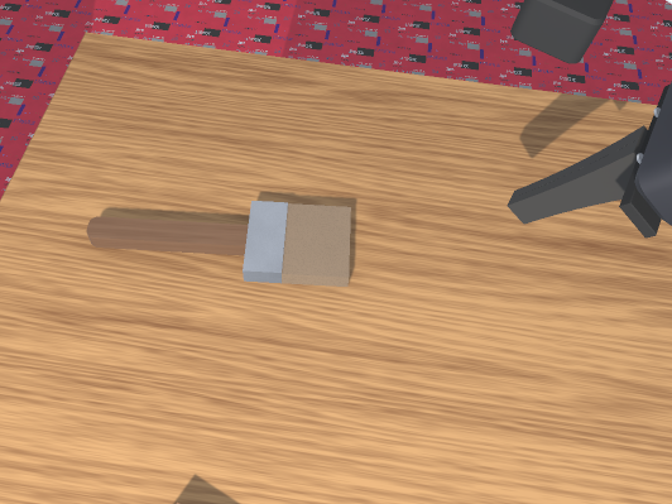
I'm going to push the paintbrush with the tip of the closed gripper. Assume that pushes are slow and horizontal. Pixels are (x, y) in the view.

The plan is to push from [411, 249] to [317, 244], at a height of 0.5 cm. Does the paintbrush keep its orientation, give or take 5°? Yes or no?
Yes
